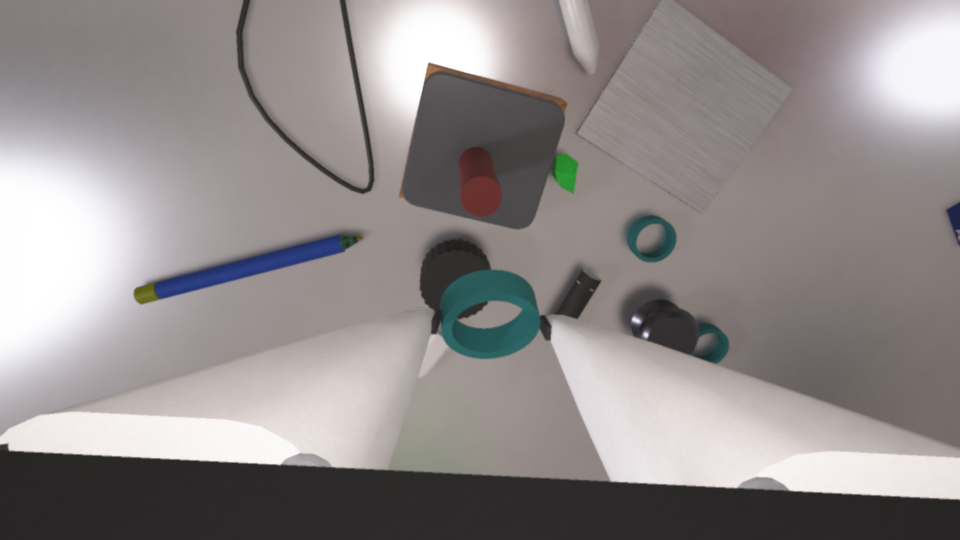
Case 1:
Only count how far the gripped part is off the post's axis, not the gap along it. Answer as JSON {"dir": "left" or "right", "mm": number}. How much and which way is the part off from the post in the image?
{"dir": "left", "mm": 3.4}
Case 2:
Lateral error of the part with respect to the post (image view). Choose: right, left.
Left
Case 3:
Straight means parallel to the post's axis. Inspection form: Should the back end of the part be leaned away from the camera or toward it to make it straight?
The back end should be leaned 19° toward the camera.
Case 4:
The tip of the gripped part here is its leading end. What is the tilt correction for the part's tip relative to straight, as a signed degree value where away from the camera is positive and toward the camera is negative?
+19°
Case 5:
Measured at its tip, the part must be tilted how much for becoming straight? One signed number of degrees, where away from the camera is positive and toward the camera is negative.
+19°
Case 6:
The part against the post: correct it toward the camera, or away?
toward the camera
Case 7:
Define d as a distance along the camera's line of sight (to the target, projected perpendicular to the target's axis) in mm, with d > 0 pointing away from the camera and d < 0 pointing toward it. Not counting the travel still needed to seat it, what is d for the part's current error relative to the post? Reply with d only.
5.0
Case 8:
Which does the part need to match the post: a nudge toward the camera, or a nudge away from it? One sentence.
It needs a nudge toward the camera.
